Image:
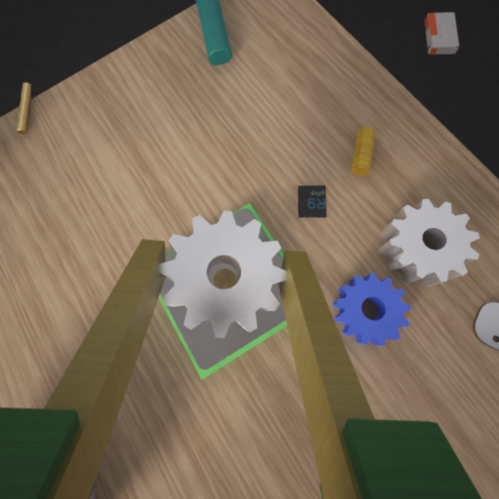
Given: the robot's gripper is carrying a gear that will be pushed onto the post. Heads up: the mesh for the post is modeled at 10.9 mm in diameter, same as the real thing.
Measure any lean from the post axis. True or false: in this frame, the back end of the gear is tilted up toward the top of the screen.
False

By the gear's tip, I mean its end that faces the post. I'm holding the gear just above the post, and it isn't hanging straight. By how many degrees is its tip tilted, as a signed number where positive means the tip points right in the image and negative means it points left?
-10°
